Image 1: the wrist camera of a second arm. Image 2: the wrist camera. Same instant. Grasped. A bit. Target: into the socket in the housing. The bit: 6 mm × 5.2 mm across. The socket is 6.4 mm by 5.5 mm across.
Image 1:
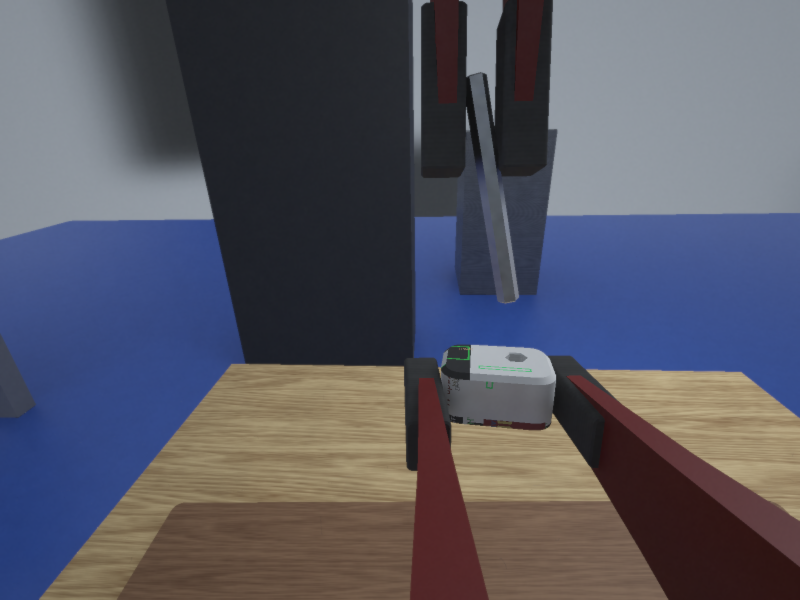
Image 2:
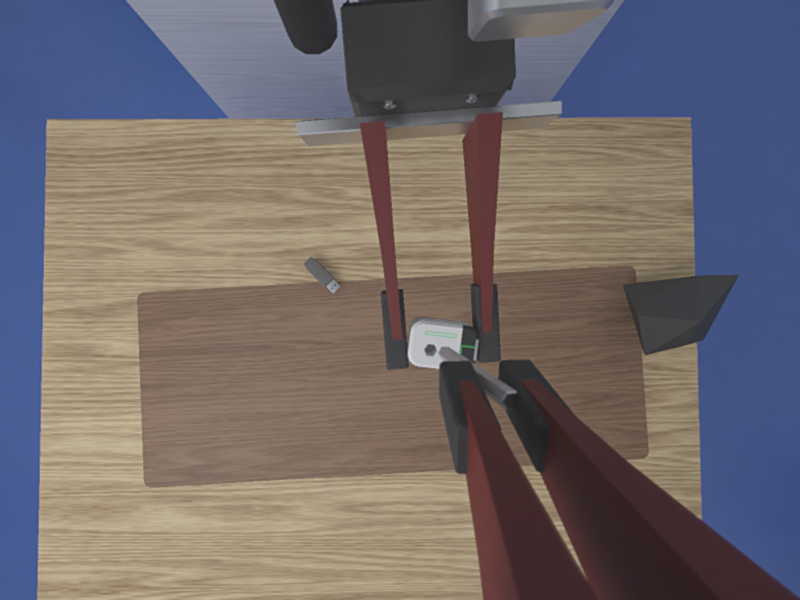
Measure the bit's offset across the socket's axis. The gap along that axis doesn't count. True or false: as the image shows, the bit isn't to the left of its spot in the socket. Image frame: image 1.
False
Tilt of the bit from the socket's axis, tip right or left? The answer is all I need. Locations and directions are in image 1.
right
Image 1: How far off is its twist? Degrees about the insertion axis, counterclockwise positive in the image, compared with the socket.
+7.7
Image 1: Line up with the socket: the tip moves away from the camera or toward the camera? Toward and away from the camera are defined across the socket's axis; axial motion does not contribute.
away
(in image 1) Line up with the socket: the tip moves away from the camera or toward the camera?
away
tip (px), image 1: (508, 300)
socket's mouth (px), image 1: (515, 357)
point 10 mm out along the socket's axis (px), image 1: (517, 326)
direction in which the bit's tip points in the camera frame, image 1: [0.22, 0.94, 0.26]
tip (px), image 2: (444, 352)
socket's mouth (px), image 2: (431, 350)
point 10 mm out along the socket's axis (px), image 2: (433, 354)
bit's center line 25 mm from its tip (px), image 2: (466, 368)
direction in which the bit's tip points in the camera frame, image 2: [-0.21, -0.10, 0.97]
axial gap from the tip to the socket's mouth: 19.1 mm
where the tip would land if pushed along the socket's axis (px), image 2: (439, 343)
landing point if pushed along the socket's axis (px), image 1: (504, 361)
